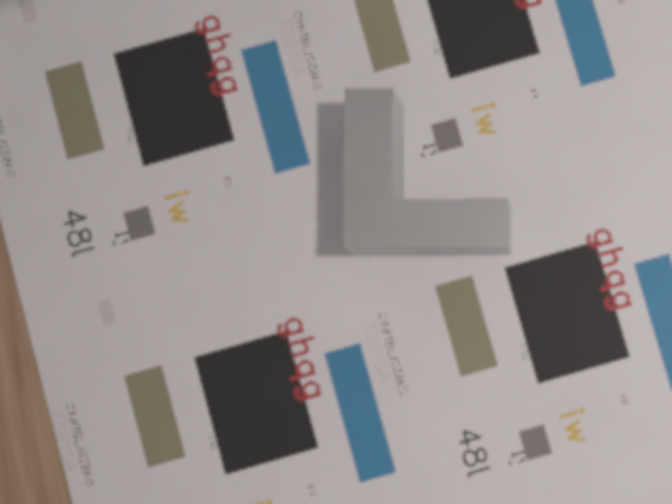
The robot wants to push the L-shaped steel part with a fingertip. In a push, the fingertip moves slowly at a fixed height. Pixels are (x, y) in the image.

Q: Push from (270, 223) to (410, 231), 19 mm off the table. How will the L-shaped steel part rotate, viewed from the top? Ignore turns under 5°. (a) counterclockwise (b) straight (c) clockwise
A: a
